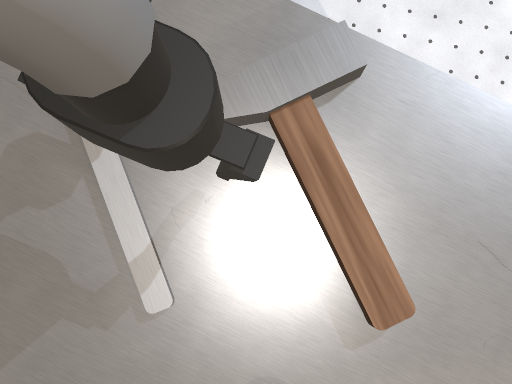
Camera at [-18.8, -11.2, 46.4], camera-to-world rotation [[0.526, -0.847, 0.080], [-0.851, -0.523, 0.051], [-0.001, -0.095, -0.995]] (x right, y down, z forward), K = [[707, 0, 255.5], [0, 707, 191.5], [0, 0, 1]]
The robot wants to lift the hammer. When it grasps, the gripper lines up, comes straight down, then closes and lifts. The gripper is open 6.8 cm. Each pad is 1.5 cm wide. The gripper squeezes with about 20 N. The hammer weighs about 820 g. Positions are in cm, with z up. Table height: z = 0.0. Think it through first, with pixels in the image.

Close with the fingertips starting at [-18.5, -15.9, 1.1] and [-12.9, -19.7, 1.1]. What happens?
Open fingertips: [322, 294] and [419, 250]
Their height above the table: 1.1 cm
Way in: clear.
The fingers overlap it by 1.3 cm from their tips.
Width at the pads: 2.8 cm
Once gripped, the pads press on it head-on.
Weight: about 820 g
Center of mass: [288, 91], 12.8 cm horizontally from the middle of where it's gripped
That's more twist than the pads can resist.
Answer: It swings in the fingers, since they grip too far from its center of mass.
